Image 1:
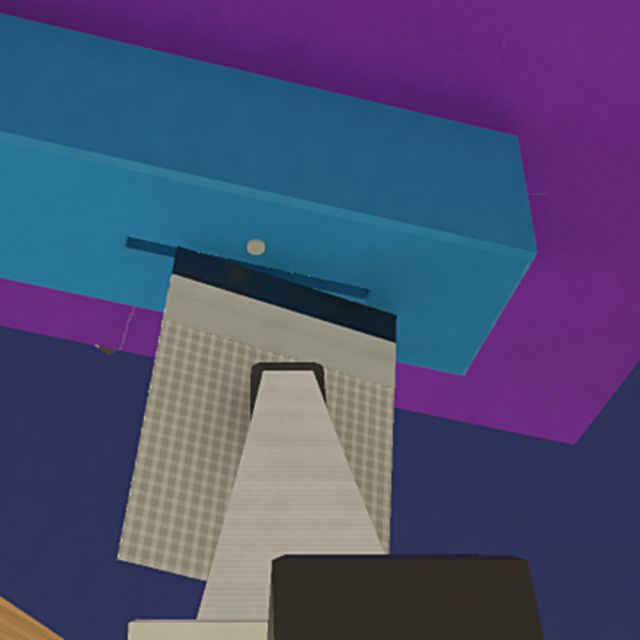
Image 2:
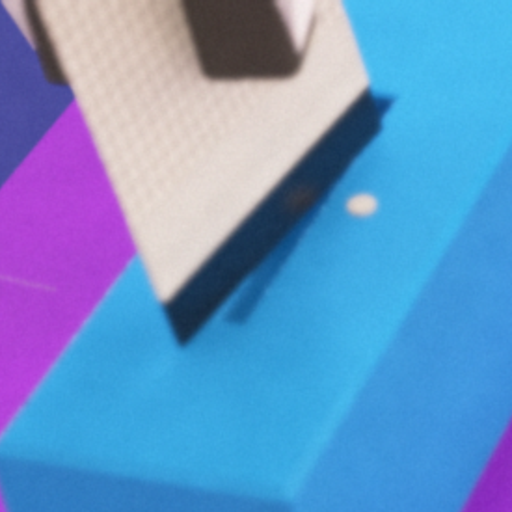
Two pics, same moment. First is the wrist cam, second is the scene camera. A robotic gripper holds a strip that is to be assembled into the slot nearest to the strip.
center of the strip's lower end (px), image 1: [288, 282]
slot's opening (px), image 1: [248, 270]
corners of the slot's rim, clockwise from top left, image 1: [127, 238], [369, 291], [364, 301], [125, 249]
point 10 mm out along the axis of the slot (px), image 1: [241, 334]
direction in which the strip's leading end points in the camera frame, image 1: [0.11, -0.80, 0.59]
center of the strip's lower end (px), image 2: [285, 233]
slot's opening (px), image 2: [311, 201]
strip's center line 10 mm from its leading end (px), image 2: [241, 114]
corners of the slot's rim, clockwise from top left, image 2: [374, 93], [395, 95], [242, 321], [219, 318]
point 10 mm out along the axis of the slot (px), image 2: [288, 85]
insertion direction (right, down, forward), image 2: [0.06, 0.74, 0.67]
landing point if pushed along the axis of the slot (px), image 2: [287, 240]
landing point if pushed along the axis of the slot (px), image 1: [289, 278]
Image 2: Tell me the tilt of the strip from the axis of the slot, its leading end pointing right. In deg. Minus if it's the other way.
7
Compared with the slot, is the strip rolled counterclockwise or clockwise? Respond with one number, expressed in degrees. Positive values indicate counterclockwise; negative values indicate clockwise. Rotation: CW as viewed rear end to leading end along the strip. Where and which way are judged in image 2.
-8
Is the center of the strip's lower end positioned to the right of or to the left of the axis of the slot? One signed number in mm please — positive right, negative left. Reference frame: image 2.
-2.3
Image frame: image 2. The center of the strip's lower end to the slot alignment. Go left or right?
right
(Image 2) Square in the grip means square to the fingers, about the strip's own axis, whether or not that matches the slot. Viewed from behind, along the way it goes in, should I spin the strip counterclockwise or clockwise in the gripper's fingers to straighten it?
counterclockwise
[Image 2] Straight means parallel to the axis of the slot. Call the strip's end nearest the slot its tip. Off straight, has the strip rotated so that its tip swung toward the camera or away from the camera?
Toward the camera
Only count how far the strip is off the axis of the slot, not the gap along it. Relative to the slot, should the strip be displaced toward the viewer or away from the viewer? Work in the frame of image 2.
Away from the viewer
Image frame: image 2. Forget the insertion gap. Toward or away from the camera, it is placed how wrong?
Too much toward the camera
